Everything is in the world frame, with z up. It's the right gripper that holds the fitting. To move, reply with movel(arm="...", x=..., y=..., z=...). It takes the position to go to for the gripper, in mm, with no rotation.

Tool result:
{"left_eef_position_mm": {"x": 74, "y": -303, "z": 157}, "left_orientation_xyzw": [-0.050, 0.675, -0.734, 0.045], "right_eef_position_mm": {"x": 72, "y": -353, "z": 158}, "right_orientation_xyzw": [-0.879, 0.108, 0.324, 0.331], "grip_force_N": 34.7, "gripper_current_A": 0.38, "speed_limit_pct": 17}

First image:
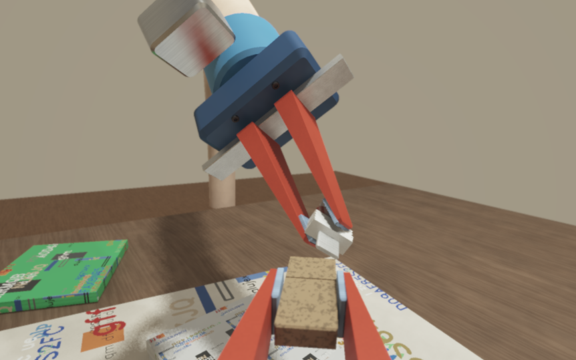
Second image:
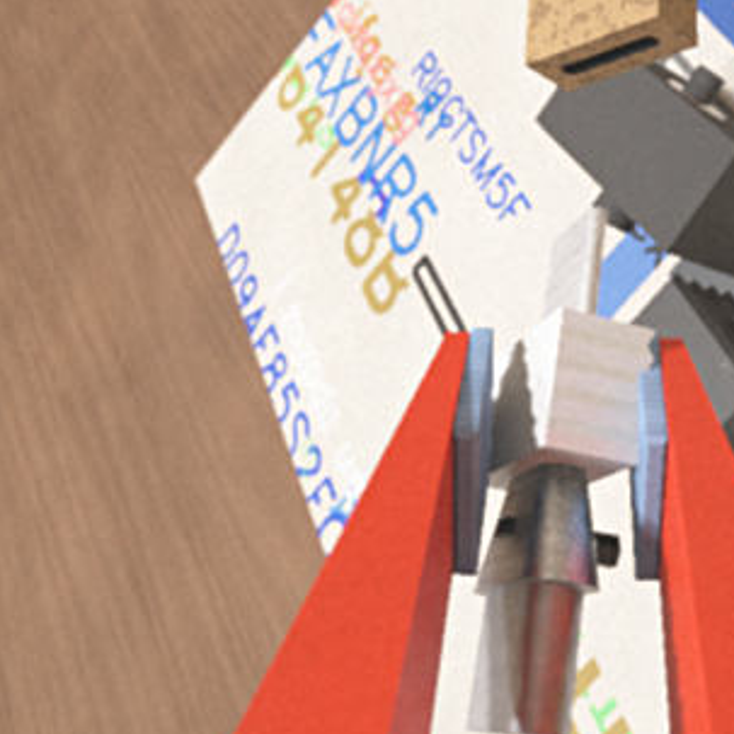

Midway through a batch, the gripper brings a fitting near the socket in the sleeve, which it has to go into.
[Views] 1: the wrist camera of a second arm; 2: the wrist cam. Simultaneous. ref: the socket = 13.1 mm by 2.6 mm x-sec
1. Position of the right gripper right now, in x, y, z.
{"x": 72, "y": -353, "z": 158}

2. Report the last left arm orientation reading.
[-0.050, 0.675, -0.734, 0.045]
